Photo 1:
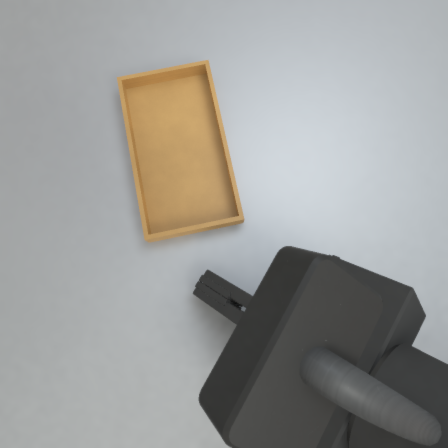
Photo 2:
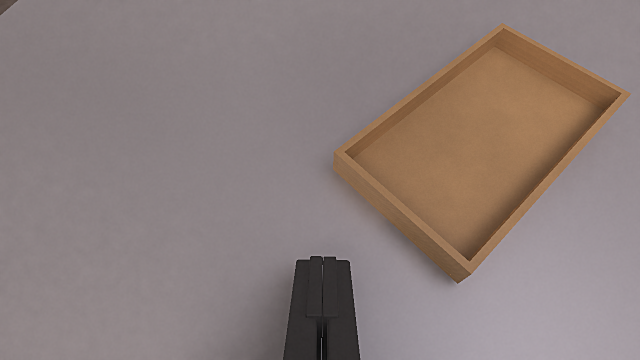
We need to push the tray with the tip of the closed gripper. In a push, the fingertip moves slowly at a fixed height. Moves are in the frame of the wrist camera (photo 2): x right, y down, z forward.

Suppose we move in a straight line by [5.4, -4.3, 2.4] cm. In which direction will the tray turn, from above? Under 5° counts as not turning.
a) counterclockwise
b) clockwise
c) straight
c

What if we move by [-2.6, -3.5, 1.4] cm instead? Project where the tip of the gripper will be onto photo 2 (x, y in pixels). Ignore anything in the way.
[271, 201]

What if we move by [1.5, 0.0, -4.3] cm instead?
[367, 312]

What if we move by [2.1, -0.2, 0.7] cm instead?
[366, 268]

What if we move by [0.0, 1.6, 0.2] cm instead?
[322, 309]

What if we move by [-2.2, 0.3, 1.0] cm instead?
[278, 278]
